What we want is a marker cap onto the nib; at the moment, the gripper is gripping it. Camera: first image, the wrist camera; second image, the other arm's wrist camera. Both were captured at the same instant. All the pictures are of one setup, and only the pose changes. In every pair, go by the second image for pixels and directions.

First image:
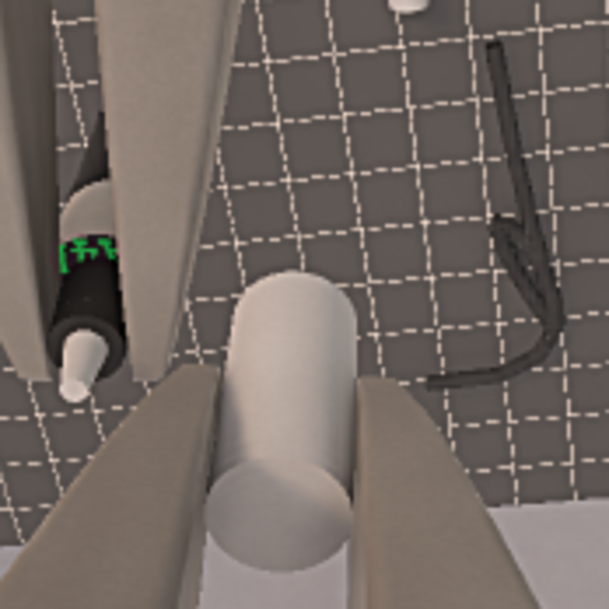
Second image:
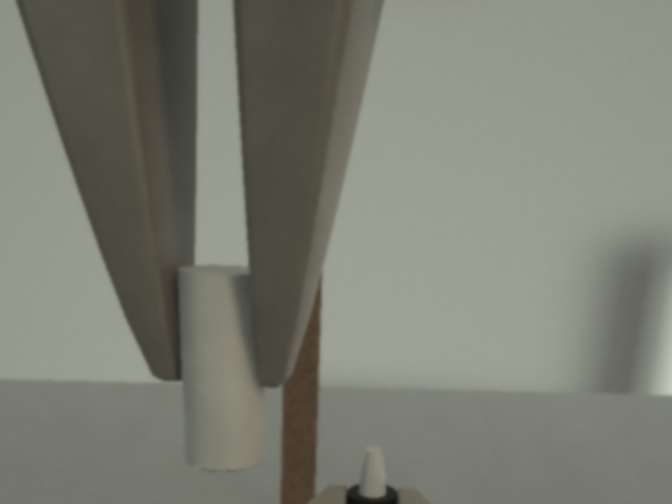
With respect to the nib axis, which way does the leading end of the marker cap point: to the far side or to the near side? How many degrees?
far side, 0.1 deg
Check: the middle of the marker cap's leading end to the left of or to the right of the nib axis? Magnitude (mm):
left, 26.0 mm
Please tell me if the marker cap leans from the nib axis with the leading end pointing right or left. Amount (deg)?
left, 0.3 deg
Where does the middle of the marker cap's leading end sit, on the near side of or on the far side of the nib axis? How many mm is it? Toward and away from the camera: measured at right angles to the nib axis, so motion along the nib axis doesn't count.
near side, 6.9 mm

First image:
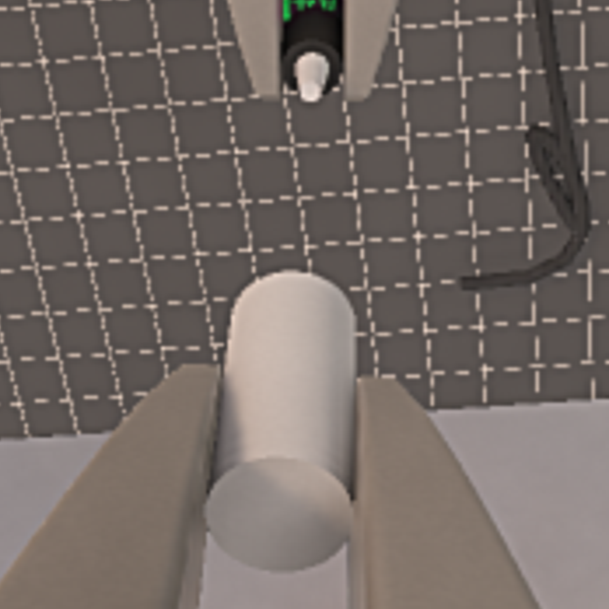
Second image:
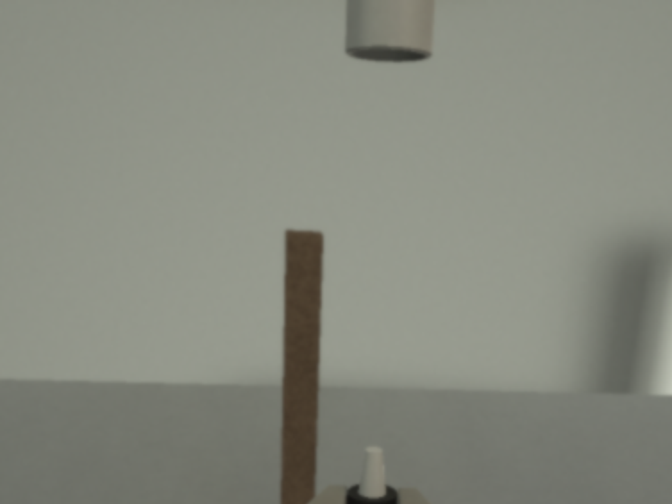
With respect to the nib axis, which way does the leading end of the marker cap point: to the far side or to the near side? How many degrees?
0.0 deg
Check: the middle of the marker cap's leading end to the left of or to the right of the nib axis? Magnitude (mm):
left, 0.1 mm
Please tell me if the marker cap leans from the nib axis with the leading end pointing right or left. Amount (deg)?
0.0 deg
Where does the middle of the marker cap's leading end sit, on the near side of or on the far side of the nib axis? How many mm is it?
near side, 2.1 mm

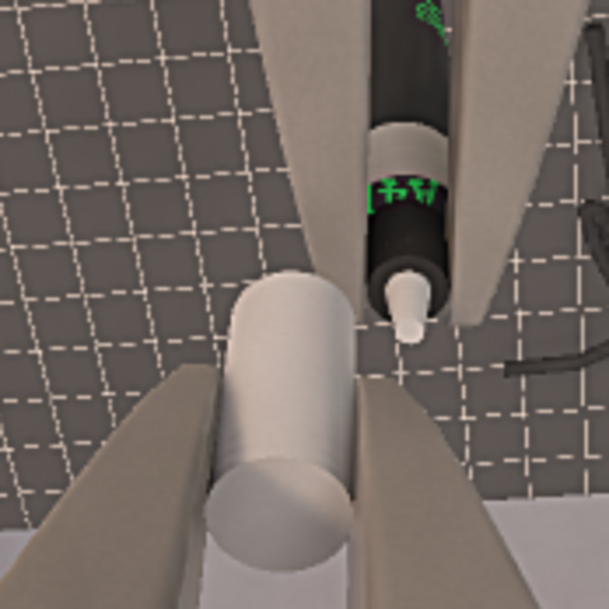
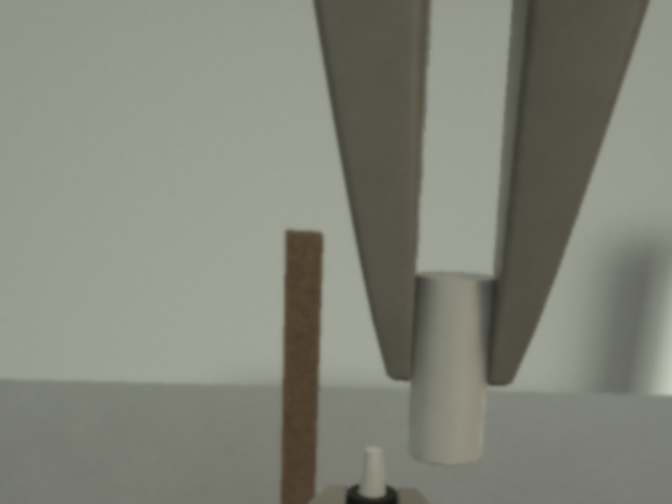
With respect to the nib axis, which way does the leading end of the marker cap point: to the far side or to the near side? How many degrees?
0.0 deg
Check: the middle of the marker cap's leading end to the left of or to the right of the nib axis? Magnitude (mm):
right, 12.6 mm
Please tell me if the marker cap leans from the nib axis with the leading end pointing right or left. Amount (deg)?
0.0 deg
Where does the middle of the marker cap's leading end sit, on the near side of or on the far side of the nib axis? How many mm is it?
near side, 0.5 mm

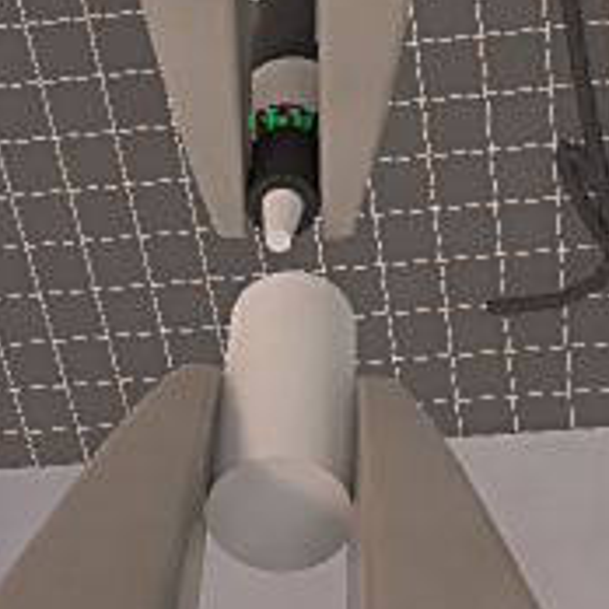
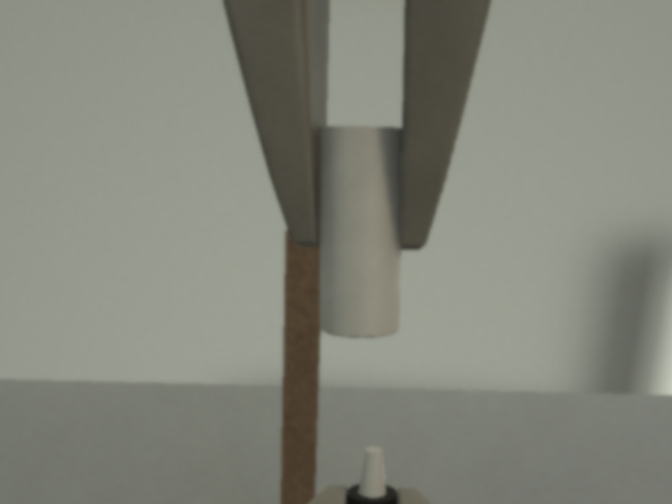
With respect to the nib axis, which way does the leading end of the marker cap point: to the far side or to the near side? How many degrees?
far side, 1.7 deg
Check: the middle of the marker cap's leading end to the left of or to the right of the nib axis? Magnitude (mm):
left, 3.2 mm
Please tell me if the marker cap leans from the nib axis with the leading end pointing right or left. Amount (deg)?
right, 1.0 deg
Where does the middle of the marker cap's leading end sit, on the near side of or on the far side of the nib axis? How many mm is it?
near side, 3.6 mm

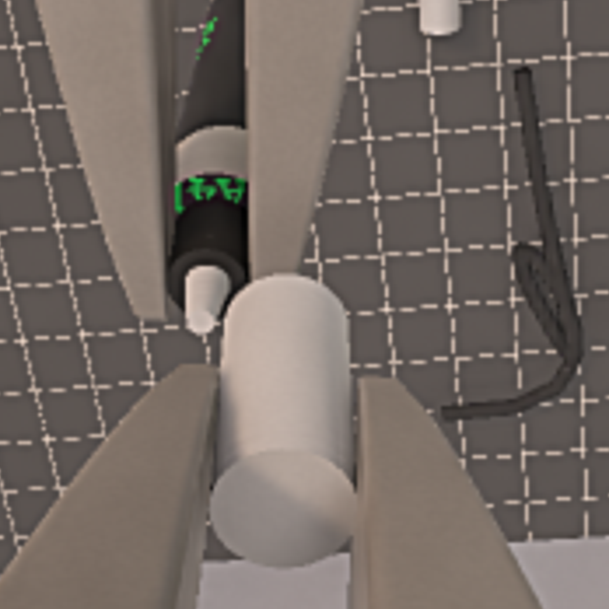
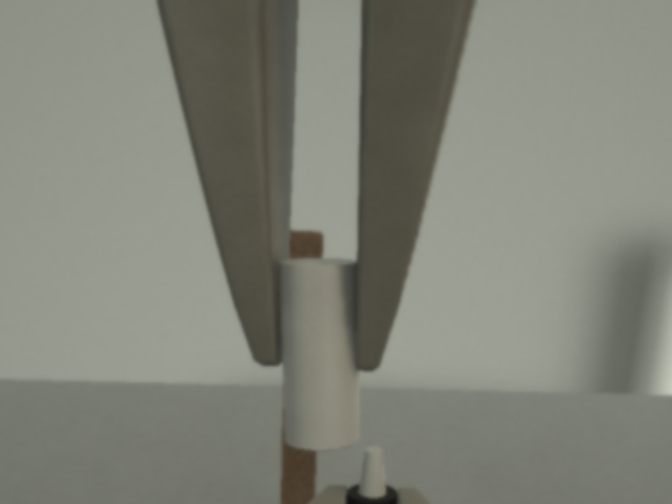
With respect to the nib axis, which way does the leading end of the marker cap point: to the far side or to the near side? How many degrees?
near side, 0.4 deg
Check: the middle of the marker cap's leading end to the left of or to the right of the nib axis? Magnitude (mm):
left, 9.4 mm
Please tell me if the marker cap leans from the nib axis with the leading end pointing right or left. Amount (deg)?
right, 2.0 deg
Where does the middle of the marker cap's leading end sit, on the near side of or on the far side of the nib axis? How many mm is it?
near side, 0.3 mm
